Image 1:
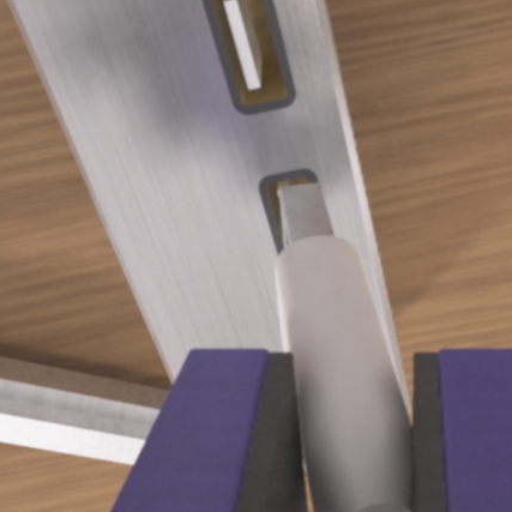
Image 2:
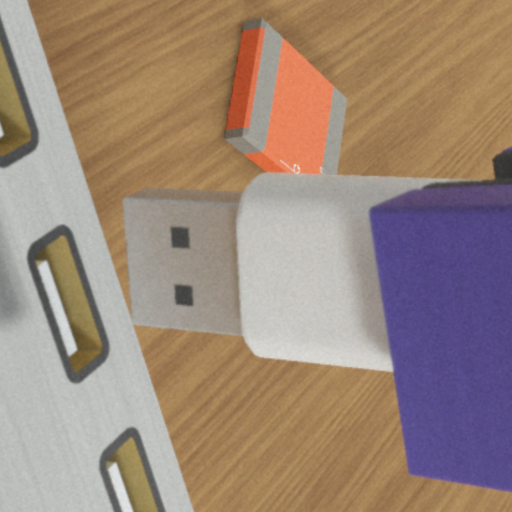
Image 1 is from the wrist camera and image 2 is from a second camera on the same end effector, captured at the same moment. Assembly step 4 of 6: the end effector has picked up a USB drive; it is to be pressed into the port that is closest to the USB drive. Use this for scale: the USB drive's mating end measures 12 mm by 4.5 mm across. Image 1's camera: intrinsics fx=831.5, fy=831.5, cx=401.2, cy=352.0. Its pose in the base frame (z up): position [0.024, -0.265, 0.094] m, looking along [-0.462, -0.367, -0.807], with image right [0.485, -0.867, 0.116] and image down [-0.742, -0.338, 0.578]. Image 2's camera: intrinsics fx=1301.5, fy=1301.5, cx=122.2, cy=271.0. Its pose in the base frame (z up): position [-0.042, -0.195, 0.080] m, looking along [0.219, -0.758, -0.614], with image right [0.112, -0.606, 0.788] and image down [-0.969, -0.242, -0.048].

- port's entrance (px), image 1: (299,226)
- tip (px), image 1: (302,228)
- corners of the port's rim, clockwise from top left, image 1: (266,184), (307,175), (330,265), (291,273)
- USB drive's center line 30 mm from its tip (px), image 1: (349,425)
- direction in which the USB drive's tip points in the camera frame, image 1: [-0.22, -0.68, 0.69]
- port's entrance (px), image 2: (69,304)
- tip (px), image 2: (137,255)
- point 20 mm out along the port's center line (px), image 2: (245,296)
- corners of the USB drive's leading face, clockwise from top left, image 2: (121,197), (145,186), (153,311), (130,325)
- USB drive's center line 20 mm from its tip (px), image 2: (345,271)
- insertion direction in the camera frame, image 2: [-0.79, 0.05, 0.61]
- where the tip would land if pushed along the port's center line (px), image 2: (63,261)
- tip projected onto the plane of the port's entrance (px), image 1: (300,195)

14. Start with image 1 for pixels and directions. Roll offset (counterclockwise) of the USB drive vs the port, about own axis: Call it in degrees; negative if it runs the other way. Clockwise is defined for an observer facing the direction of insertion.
-10

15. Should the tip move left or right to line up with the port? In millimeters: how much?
0 mm

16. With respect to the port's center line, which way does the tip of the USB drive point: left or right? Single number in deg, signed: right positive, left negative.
-7

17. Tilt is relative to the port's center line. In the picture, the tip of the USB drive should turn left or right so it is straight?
right

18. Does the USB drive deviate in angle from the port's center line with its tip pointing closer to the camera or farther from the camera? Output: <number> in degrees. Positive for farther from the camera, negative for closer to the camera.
-9

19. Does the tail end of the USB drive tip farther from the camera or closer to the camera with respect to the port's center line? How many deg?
farther, 9°

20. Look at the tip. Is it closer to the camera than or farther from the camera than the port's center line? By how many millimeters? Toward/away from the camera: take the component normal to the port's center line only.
closer, 4 mm

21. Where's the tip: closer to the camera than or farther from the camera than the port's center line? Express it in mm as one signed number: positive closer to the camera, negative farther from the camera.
+4

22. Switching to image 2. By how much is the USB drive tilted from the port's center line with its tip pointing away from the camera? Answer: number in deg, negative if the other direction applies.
-8

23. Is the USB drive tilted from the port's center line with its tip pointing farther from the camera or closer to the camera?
closer
